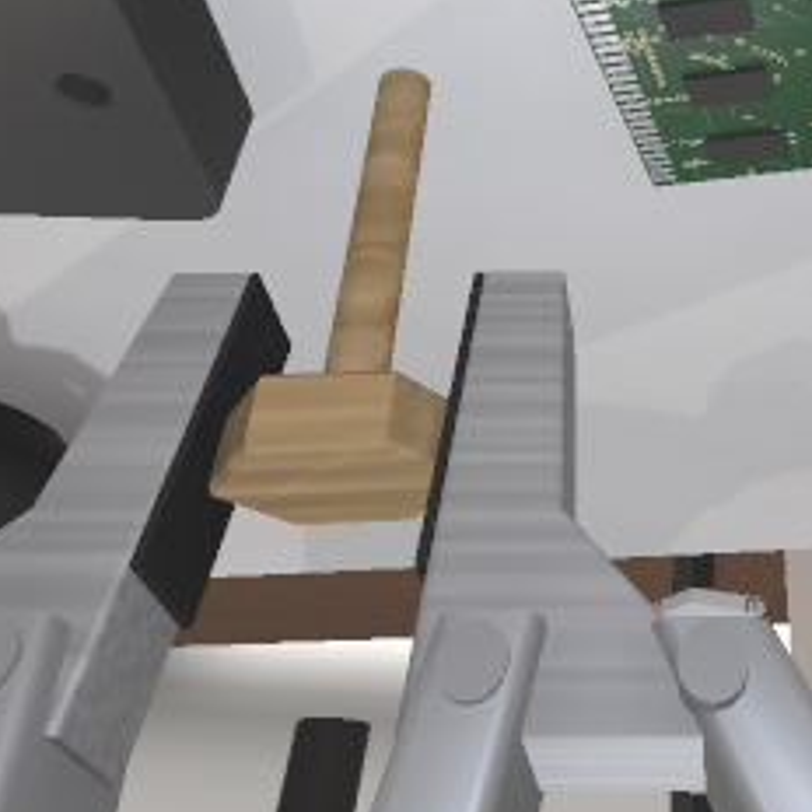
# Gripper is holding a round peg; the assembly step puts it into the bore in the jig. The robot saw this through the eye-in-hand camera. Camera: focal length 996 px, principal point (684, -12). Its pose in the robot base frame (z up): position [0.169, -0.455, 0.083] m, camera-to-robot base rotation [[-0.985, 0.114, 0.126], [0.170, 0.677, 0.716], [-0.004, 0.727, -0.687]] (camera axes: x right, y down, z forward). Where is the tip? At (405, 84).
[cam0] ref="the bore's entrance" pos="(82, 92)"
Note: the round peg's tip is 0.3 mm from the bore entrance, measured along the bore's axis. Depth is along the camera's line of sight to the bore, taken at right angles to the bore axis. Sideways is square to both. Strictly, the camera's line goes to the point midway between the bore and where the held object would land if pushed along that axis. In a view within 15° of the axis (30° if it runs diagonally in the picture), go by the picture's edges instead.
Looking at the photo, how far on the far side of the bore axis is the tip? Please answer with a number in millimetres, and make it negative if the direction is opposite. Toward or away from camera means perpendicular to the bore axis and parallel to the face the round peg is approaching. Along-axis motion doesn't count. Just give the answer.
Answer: -19.9
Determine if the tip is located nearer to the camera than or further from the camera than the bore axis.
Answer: nearer
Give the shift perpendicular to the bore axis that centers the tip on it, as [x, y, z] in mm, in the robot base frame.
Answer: [36.8, -4.2, 0.0]
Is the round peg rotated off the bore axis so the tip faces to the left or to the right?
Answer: left
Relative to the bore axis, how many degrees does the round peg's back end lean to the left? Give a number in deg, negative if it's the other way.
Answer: -3
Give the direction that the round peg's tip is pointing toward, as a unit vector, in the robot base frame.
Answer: [0.07, 0.00, -1.00]
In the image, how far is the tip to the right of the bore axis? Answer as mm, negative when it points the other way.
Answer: 31.2
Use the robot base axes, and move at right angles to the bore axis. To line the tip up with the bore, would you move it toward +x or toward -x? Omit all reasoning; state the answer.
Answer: +x
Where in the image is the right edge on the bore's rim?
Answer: (110, 100)
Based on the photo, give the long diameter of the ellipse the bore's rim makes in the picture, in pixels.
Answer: 58
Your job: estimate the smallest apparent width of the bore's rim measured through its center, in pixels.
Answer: 28
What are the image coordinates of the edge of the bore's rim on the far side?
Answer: (79, 106)
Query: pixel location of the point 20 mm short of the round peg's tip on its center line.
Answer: (378, 246)
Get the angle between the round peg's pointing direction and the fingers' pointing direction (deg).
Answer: 9
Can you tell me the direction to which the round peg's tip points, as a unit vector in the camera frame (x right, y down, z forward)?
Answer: [-0.06, -0.71, 0.70]
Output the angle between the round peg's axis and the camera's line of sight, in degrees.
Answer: 52
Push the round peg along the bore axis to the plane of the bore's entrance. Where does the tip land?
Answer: (406, 82)
